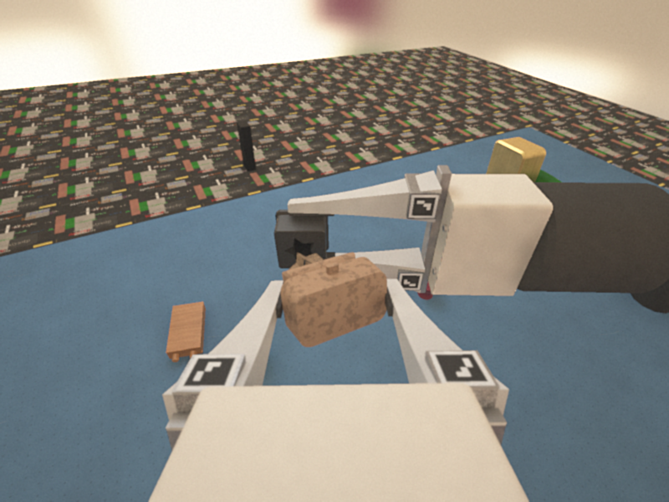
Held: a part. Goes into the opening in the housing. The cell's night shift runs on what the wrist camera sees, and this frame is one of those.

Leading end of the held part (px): (303, 265)
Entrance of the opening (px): (301, 250)
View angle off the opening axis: 39 degrees
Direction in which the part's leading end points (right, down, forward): [-0.45, -0.37, 0.81]
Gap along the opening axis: 13.8 mm
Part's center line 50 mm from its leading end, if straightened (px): (297, 334)
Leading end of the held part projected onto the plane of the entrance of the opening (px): (305, 250)
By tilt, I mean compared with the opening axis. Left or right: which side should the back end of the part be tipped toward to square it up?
Left
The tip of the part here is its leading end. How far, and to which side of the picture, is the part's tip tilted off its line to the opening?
24° to the left
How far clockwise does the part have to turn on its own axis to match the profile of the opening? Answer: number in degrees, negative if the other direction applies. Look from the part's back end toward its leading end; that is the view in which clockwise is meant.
0
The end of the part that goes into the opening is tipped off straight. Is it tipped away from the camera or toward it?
away
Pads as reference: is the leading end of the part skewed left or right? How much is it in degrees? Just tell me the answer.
Left, 26 degrees
